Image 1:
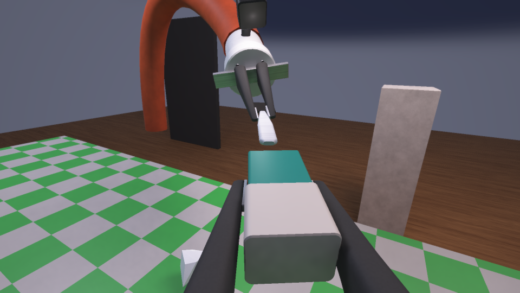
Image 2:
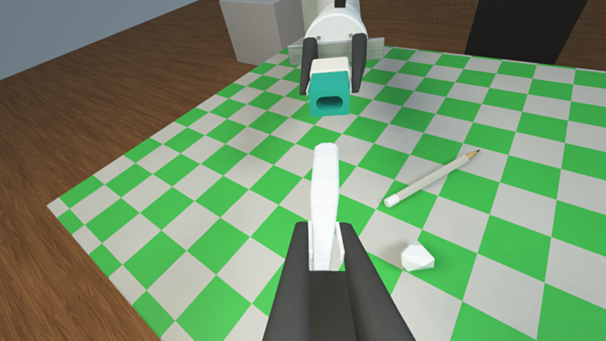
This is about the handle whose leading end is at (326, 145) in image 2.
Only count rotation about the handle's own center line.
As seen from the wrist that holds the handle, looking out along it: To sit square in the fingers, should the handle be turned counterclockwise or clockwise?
clockwise
